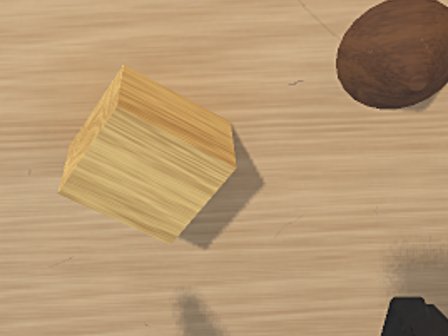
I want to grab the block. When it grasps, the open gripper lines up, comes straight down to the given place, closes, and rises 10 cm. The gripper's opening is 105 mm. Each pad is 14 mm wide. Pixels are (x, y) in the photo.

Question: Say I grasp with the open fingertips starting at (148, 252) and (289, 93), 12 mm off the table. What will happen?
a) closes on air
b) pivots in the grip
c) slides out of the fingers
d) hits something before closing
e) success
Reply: e
